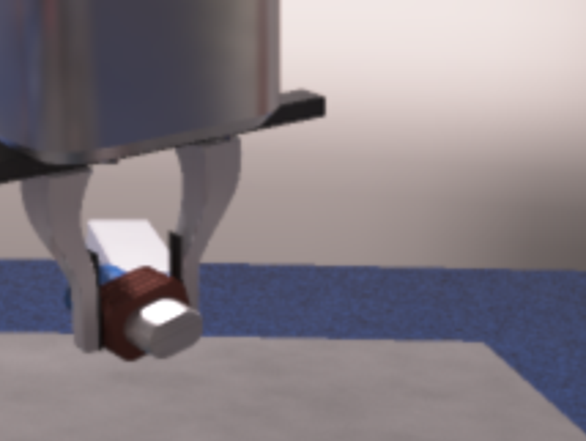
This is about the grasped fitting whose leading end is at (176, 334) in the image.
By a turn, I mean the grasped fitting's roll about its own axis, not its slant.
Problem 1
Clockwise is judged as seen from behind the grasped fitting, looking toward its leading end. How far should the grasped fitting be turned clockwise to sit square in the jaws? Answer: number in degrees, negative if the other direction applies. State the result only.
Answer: -13
